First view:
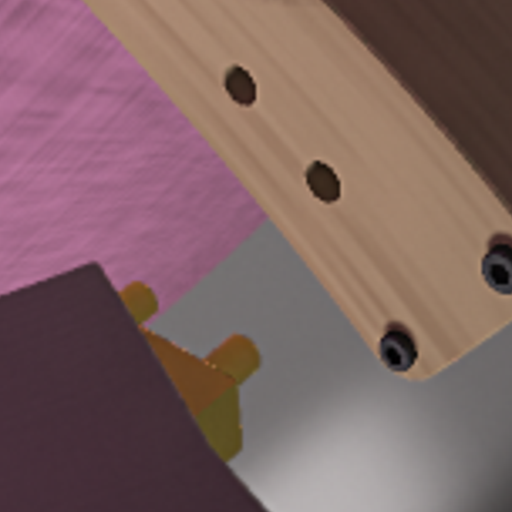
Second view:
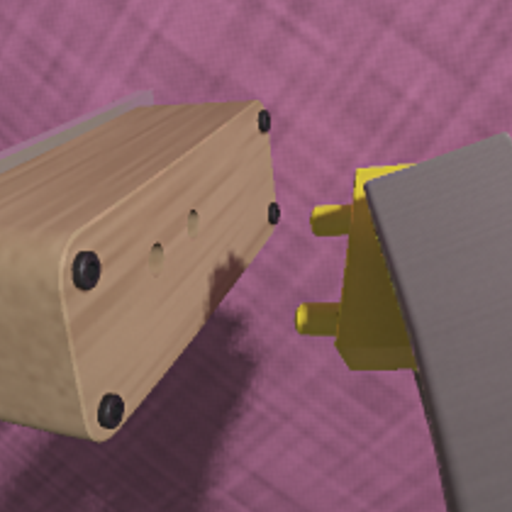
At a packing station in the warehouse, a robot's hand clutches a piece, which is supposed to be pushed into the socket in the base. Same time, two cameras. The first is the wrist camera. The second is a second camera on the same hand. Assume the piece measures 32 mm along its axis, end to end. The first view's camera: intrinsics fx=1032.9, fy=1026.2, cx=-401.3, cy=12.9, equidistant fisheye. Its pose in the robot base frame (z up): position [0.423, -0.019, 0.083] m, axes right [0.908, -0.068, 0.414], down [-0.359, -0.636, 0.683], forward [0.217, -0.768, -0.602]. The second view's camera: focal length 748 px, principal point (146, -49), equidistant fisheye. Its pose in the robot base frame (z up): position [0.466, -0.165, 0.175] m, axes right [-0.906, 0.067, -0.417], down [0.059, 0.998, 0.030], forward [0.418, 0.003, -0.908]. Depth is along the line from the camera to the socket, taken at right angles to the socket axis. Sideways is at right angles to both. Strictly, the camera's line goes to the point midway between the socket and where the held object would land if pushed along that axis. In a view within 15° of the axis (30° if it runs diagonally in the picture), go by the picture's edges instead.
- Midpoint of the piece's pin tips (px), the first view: (195, 321)
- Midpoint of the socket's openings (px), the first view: (281, 133)
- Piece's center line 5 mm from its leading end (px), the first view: (163, 347)
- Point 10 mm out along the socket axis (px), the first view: (229, 172)
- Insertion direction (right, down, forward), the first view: [0.90, -0.40, 0.16]
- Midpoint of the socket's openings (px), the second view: (176, 241)
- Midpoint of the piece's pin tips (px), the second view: (306, 268)
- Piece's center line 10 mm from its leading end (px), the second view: (373, 266)
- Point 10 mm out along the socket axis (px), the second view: (230, 242)
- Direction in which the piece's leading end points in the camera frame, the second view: [-0.88, 0.16, 0.45]
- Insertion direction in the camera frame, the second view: [-0.90, 0.13, 0.42]
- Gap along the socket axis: 25.7 mm
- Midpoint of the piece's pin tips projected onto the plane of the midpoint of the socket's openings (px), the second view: (147, 264)
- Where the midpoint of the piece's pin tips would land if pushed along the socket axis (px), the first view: (337, 205)
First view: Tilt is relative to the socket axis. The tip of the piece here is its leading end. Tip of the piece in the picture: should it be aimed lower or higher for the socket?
lower
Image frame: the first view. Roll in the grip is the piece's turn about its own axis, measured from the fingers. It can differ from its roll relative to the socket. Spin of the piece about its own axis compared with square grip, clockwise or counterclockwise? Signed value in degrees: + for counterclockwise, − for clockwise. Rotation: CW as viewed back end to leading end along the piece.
10
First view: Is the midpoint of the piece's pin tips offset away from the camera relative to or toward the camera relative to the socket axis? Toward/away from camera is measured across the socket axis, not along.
Toward
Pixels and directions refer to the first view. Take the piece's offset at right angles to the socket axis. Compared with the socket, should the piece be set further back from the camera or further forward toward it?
Further back
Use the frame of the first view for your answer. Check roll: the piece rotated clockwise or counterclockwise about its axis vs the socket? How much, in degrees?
Counterclockwise, 39°
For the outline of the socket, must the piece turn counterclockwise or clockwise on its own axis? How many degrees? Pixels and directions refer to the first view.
Clockwise, 39°
